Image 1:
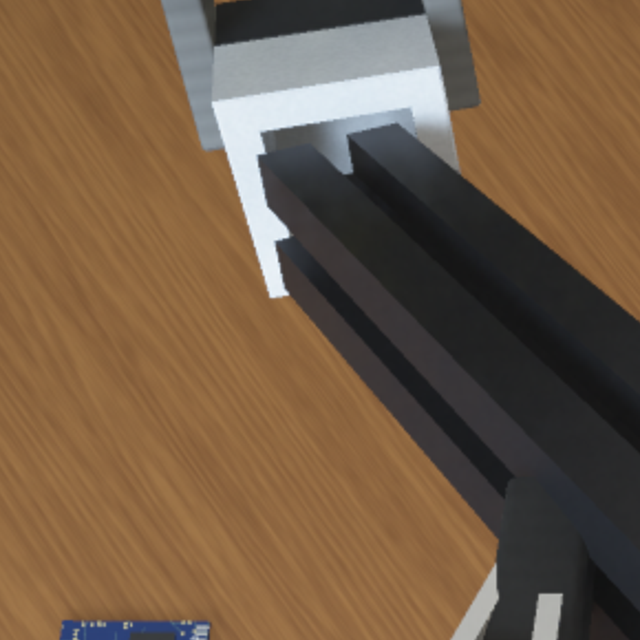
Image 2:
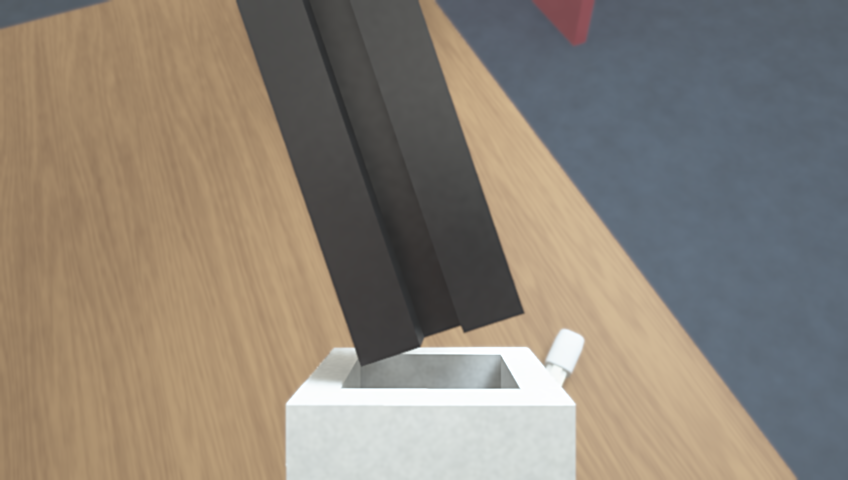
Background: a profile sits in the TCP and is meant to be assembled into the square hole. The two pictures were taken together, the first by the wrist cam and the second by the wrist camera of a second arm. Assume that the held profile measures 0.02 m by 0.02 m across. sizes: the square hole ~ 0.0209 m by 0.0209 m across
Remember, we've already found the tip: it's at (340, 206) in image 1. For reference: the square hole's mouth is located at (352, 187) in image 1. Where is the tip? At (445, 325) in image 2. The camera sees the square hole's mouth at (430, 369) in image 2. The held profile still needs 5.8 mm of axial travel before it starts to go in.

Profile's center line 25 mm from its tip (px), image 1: (412, 277)
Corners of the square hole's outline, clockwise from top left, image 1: (259, 131), (411, 107), (438, 238), (296, 263)
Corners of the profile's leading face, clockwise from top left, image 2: (385, 334), (513, 292), (525, 313), (360, 366)
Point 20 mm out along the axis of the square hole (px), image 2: (430, 217)
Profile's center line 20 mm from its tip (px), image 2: (396, 181)
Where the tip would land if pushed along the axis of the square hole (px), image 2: (445, 369)
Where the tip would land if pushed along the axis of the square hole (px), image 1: (338, 187)
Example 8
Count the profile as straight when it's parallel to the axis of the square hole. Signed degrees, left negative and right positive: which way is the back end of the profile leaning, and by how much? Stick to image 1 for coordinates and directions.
+19°
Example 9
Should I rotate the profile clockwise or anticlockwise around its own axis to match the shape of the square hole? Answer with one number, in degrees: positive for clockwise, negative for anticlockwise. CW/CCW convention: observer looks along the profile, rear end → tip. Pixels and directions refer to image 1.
-4
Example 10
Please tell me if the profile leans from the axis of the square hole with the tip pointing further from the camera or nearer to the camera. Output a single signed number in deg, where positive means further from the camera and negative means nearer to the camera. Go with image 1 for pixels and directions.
3
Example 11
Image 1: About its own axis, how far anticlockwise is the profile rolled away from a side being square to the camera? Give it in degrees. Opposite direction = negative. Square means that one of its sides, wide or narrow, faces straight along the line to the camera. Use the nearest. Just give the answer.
-33
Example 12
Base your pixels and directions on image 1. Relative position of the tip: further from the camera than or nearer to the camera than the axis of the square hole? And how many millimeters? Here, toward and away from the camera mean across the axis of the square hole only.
0 mm
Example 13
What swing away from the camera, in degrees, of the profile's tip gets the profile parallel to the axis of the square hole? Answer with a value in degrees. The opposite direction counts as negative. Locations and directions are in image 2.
0
